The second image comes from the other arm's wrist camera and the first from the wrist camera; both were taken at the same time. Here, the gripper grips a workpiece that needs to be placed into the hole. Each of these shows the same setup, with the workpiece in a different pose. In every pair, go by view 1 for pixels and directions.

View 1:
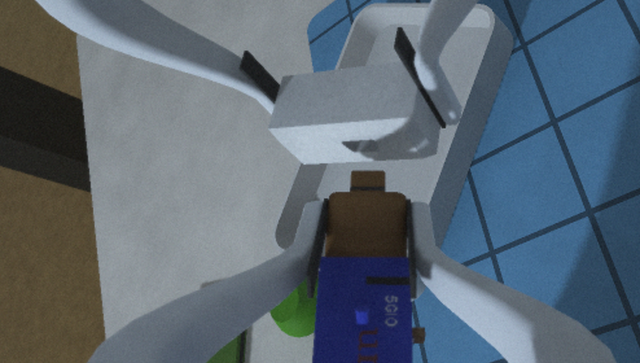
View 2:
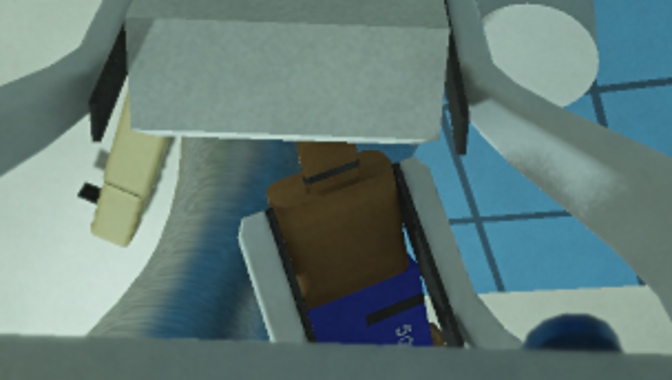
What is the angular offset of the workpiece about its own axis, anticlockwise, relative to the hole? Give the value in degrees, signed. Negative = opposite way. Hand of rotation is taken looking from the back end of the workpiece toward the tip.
-22

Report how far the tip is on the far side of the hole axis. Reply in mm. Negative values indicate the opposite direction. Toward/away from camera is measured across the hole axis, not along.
+3.7

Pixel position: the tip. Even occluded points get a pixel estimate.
(368, 175)

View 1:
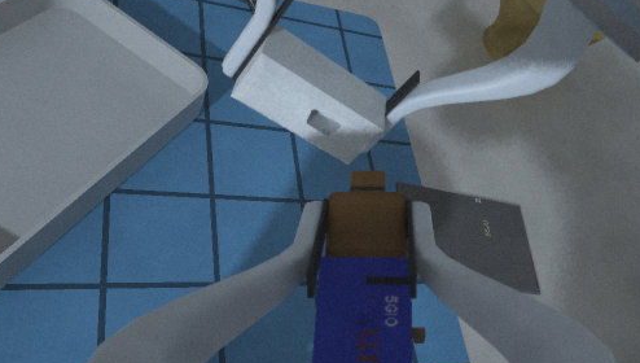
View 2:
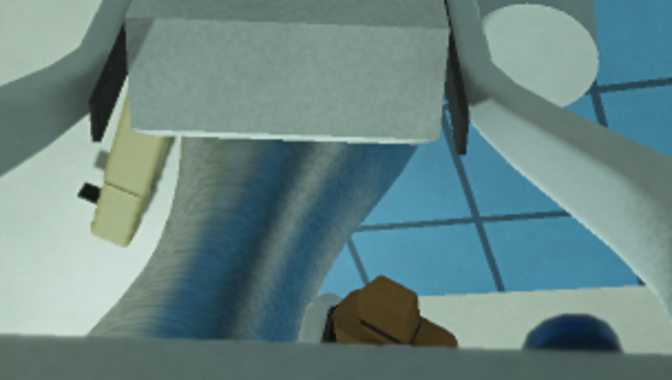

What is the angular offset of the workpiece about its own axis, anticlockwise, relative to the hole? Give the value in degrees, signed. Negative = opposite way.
+38

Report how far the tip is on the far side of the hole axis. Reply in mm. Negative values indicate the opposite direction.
-2.7

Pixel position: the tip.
(368, 175)

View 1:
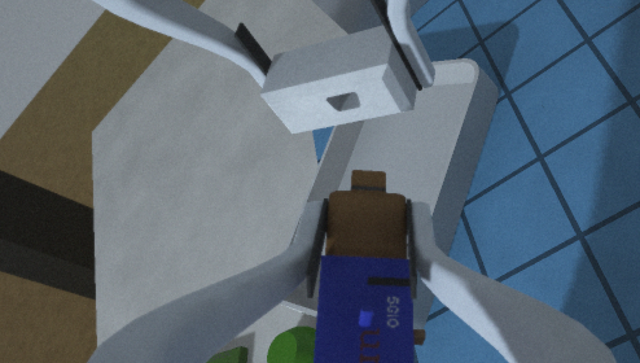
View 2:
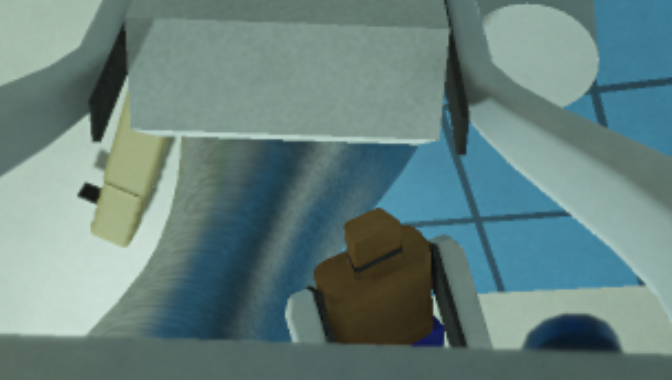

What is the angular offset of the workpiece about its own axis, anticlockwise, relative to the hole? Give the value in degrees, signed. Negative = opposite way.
-30

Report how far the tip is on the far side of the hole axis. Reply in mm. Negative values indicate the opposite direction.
+0.1

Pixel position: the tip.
(368, 175)

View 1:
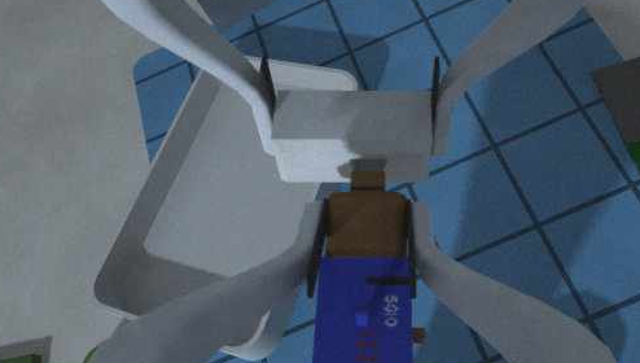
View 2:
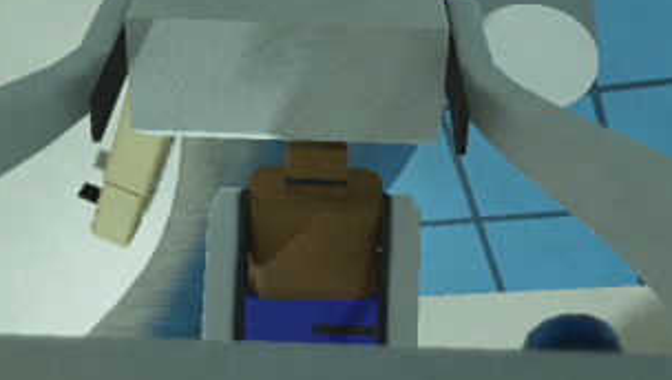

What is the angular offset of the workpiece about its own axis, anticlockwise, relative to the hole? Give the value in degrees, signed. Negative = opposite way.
0

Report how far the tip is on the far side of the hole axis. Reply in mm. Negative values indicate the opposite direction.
0.0

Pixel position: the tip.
(368, 175)

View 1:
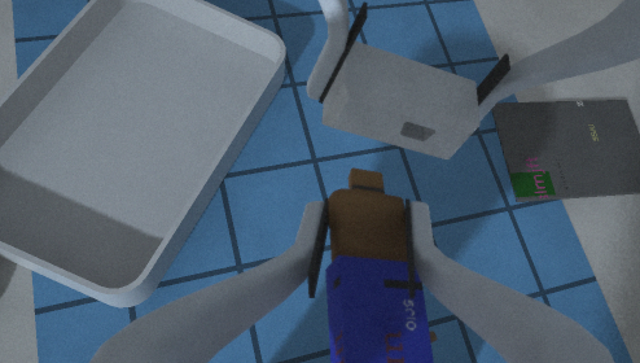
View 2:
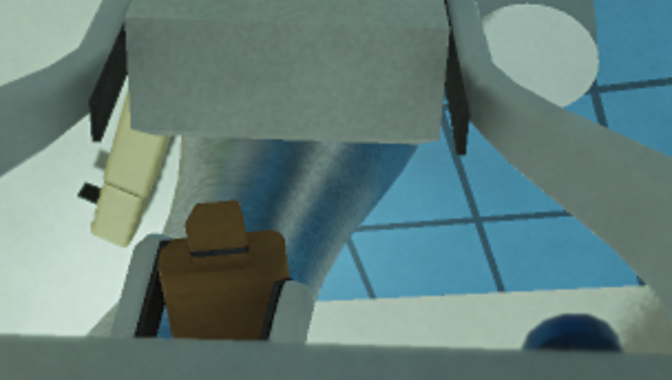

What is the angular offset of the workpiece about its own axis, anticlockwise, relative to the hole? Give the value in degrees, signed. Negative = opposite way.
-2

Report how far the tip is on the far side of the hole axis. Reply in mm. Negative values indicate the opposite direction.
-3.8

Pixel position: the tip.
(363, 175)

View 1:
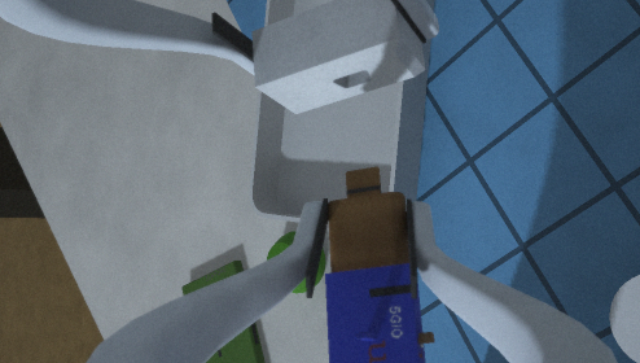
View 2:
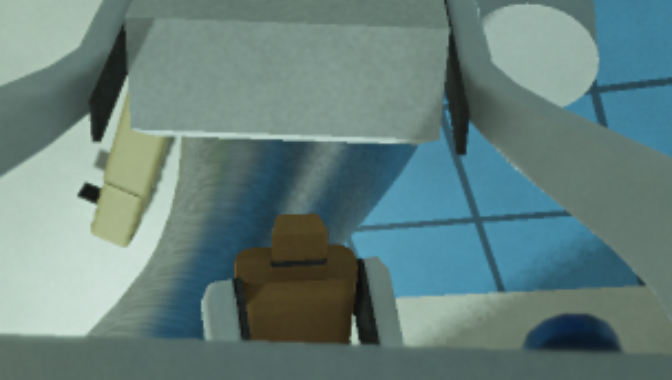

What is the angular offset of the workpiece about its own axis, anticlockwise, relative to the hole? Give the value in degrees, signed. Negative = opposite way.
-9

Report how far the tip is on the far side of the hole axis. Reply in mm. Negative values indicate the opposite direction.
+5.1

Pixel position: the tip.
(364, 171)
